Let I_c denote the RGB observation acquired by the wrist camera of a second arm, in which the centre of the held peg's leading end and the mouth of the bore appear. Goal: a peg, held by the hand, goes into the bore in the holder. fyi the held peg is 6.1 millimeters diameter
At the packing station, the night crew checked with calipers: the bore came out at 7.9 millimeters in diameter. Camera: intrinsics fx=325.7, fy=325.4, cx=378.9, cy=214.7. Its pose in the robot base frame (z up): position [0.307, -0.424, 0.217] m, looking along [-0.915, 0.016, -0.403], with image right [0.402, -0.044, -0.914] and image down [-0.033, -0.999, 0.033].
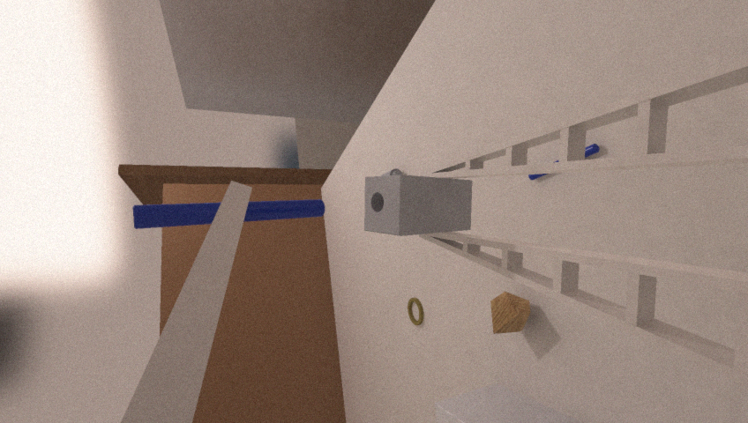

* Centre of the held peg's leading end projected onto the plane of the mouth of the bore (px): (378, 207)
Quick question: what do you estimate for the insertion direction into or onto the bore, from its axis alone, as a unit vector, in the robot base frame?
[-0.27, 0.00, -0.96]
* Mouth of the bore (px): (377, 202)
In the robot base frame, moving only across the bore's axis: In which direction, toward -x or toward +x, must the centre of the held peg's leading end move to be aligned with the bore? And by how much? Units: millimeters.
1 mm -x
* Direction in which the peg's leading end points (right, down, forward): [0.80, -0.06, 0.60]
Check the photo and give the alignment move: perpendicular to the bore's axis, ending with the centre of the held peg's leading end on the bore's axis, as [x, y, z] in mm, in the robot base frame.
[-0.7, 2.1, 0.2]
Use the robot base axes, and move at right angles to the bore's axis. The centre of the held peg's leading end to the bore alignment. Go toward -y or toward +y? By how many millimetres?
2 mm +y
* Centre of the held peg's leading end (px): (321, 208)
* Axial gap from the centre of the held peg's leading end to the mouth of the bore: 26 mm
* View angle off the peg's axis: 63°
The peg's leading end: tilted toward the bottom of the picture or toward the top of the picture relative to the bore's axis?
Up
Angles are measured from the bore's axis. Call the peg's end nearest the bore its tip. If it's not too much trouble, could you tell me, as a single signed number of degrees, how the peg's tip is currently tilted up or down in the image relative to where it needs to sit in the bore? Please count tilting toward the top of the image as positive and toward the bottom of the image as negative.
+2°
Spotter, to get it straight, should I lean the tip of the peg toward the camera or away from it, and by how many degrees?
Away from the camera, 3°
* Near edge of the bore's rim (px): (383, 202)
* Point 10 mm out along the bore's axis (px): (356, 202)
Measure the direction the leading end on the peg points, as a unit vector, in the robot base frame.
[-0.23, 0.03, -0.97]
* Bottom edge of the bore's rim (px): (377, 212)
